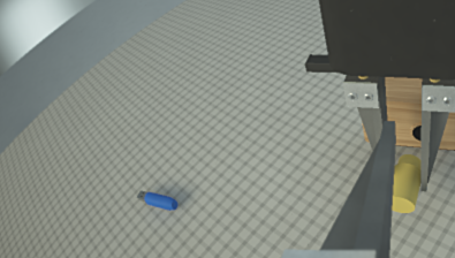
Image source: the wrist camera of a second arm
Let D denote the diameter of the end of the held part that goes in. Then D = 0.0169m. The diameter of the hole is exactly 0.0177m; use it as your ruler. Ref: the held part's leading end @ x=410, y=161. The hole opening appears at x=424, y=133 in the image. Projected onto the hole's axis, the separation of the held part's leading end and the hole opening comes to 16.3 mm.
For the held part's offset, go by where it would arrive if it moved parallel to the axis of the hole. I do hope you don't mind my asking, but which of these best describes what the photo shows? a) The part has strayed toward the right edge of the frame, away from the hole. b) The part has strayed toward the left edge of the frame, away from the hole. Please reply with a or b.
b

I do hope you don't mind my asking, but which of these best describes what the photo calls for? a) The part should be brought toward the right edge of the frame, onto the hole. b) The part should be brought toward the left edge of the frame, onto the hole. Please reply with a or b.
a

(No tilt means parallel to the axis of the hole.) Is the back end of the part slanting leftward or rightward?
It slants leftward.

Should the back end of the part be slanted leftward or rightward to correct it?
It should be slanted rightward.

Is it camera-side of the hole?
No.

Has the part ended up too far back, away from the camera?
Yes

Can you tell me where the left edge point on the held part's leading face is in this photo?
x=399, y=158

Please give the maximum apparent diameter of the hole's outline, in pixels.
25 px

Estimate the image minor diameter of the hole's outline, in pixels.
16 px

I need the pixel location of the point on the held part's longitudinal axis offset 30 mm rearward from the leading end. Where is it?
x=401, y=197

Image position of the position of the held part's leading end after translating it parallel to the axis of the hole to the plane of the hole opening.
x=413, y=143
